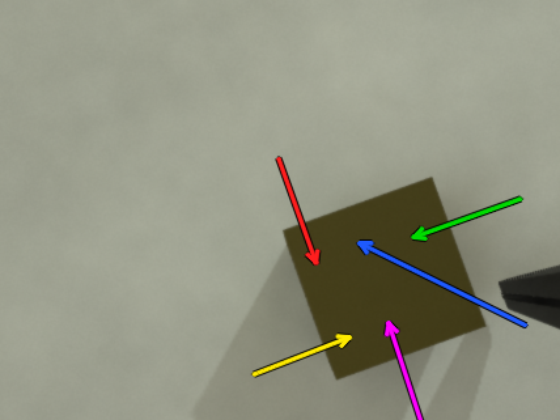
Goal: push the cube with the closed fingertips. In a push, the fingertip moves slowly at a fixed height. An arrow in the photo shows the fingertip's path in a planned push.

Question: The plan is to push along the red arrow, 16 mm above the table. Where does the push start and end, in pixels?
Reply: From (278, 158) to (316, 262)

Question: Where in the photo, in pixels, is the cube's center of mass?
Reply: (374, 280)

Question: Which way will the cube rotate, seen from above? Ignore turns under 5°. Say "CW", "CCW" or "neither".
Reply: CCW
